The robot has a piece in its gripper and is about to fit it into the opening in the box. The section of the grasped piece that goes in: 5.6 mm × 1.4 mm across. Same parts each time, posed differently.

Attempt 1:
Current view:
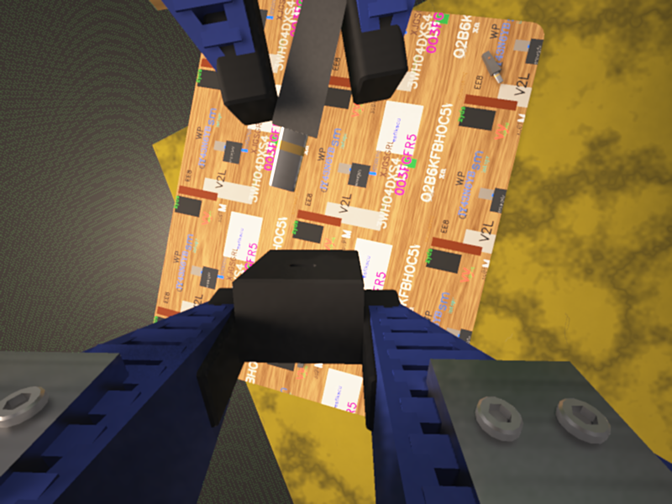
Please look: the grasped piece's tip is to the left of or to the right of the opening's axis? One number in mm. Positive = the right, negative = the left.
-4.0

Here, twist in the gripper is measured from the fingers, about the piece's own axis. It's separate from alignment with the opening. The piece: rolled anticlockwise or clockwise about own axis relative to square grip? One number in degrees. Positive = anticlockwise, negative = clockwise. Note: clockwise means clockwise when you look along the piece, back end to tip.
1

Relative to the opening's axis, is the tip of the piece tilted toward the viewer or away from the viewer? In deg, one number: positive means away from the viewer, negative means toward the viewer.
9

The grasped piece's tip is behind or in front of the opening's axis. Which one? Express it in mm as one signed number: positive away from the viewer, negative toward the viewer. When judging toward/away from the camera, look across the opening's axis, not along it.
-0.8
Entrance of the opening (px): (302, 265)

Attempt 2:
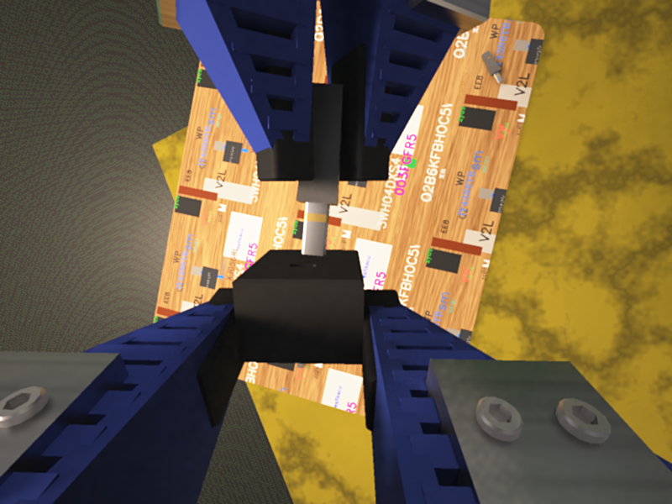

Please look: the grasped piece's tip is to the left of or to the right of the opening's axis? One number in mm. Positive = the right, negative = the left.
2.5

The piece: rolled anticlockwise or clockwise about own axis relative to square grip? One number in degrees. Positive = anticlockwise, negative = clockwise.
-31

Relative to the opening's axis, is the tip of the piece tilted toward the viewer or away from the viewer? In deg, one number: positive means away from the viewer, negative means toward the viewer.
-8

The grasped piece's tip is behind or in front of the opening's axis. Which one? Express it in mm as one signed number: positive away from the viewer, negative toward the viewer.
-0.3
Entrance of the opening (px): (302, 265)

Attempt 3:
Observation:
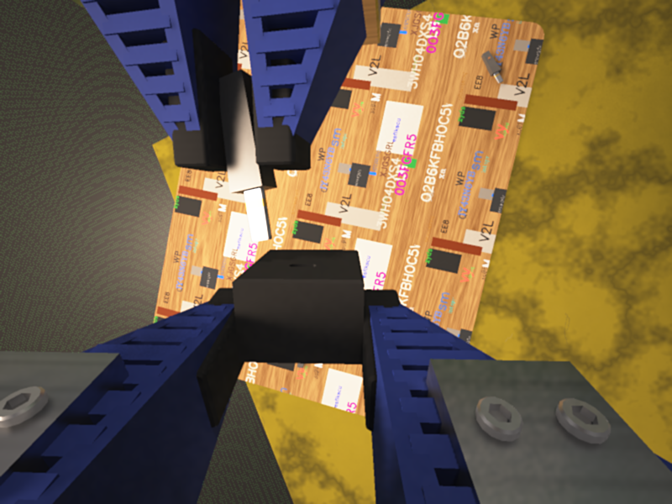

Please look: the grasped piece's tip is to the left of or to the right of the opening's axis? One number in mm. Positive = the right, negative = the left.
-9.0

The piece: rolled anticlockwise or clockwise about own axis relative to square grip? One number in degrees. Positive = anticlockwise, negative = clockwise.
-12

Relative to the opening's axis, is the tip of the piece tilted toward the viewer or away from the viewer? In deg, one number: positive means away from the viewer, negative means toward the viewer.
-10

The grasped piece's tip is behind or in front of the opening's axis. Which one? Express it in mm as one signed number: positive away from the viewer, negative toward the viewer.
3.9
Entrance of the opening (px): (302, 265)

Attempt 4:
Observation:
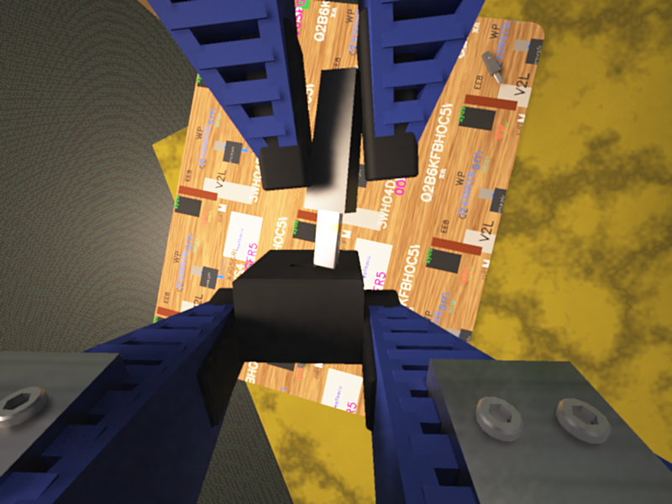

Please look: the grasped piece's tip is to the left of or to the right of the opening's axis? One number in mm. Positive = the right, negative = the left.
4.9

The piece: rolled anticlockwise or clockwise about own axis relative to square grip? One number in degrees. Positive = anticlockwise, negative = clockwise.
-24

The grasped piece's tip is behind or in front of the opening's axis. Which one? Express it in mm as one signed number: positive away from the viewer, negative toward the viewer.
-6.0
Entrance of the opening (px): (302, 265)
